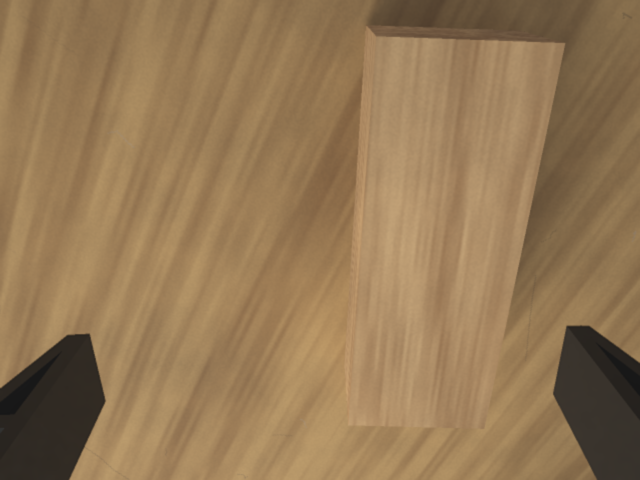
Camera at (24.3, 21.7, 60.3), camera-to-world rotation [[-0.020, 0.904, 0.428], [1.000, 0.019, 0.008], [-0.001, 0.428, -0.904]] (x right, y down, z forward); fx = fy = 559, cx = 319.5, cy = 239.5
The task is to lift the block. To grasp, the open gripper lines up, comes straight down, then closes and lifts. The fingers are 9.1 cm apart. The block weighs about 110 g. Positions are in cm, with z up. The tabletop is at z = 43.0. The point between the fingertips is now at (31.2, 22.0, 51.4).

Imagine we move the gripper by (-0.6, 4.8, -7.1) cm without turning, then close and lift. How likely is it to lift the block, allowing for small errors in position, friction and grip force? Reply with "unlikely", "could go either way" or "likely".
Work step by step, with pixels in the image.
Open fingertips: (334, 209) and (631, 203)
Their height above the table: 1.3 cm
Way in: clear.
The fingers overlap it by 2.0 cm from their tips.
Width at the pads: 4.6 cm
Once gripped, the pads press on it head-on.
Weight: about 110 g
Center of mass: (429, 240), 1.0 cm horizontally from the middle of where it's gripped
The pads can hold that.
Answer: likely

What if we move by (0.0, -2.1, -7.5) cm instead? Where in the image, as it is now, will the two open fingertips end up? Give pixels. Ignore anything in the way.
(115, 218) and (401, 212)

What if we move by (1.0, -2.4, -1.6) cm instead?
(28, 355) and (421, 348)
